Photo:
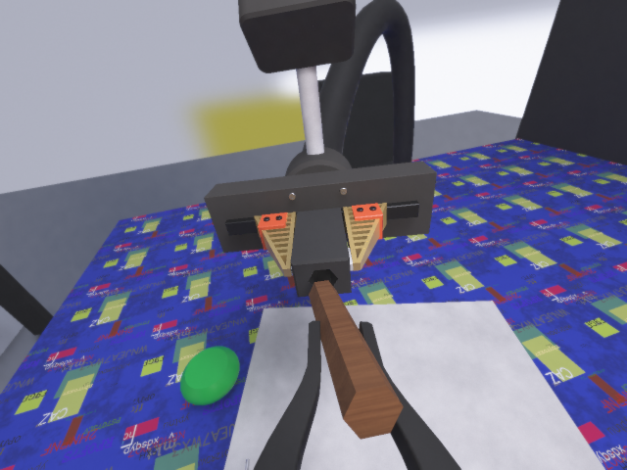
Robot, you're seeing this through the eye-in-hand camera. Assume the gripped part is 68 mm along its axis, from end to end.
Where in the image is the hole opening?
(323, 280)
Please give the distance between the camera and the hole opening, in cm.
13.0 cm
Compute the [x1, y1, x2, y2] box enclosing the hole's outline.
[309, 269, 337, 290]
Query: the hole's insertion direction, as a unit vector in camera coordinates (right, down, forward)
[0.01, -0.52, 0.85]
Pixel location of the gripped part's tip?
(322, 292)
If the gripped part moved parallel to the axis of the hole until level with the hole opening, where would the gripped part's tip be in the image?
(322, 280)
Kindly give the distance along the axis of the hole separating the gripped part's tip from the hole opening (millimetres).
9
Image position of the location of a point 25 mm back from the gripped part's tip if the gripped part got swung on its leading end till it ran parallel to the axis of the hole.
(323, 339)
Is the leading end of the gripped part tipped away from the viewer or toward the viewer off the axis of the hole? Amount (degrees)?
22° away
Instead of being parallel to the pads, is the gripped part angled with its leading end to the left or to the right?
Left
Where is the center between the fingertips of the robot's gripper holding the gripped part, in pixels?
(339, 325)
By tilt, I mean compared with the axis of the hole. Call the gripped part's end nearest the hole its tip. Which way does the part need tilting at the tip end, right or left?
Right
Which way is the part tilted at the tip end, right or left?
Left
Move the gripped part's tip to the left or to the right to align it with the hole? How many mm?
0 mm
